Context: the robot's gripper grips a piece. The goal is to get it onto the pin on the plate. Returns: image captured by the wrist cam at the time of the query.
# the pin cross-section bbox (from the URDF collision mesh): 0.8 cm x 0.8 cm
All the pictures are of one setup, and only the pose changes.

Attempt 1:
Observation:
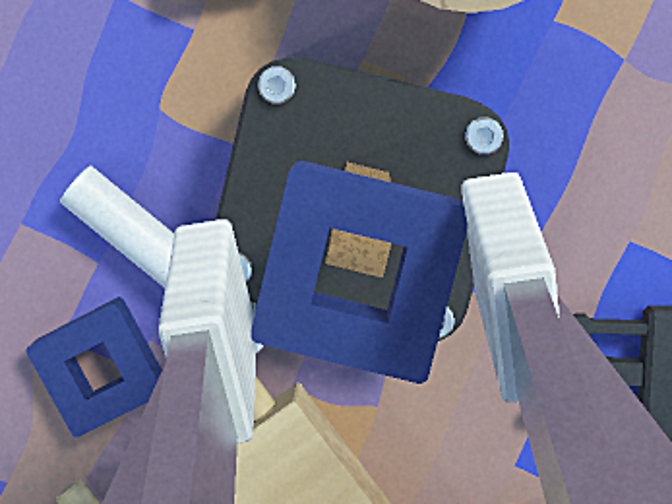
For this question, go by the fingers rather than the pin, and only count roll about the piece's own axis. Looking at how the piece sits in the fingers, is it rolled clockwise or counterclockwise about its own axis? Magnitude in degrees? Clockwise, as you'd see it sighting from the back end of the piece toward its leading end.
clockwise, 23°
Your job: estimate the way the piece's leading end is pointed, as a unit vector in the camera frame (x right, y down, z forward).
[0.05, -0.12, 0.99]

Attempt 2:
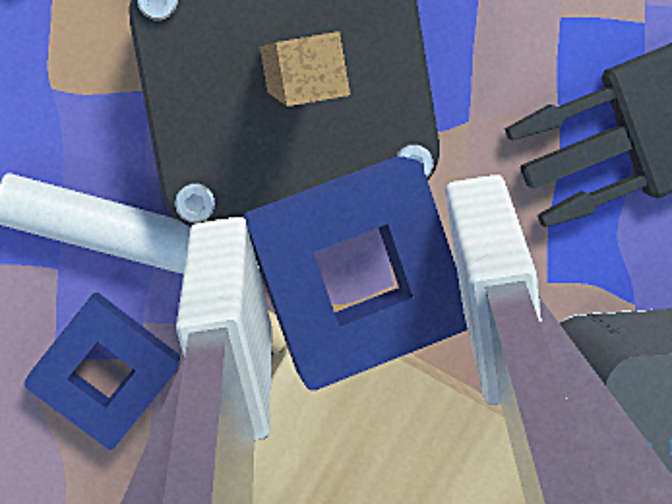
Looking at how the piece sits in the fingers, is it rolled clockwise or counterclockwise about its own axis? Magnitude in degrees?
counterclockwise, 10°
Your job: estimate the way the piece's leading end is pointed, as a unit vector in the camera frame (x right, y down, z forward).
[-0.17, -0.08, 0.98]

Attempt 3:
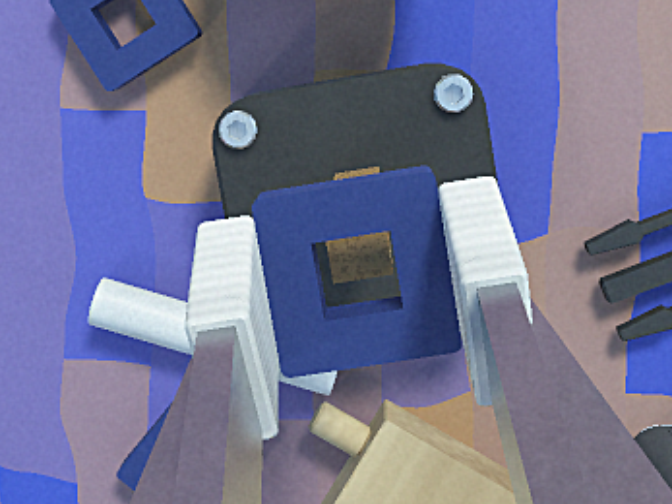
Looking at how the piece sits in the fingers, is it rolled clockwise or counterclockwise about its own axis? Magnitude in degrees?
0°
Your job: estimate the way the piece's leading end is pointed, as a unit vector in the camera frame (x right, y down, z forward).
[0.05, -0.12, 0.99]
